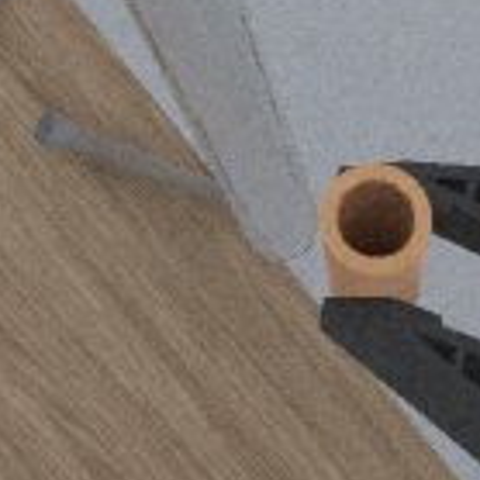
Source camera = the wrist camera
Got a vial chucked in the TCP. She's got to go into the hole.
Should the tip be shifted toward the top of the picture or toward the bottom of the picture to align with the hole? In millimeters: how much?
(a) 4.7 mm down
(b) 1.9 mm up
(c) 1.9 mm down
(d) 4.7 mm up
d

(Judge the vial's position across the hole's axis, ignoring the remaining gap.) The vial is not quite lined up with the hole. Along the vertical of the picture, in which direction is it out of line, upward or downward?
Downward

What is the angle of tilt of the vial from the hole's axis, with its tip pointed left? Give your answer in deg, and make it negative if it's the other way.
-4

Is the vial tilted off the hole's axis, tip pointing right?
Yes

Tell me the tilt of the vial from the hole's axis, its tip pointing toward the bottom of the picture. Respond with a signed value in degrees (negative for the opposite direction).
+4

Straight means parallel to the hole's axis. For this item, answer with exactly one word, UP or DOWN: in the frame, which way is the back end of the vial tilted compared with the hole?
UP
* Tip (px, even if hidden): (282, 224)
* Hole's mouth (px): (375, 217)
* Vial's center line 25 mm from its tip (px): (258, 166)
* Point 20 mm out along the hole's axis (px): (376, 185)
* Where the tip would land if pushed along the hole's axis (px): (289, 248)
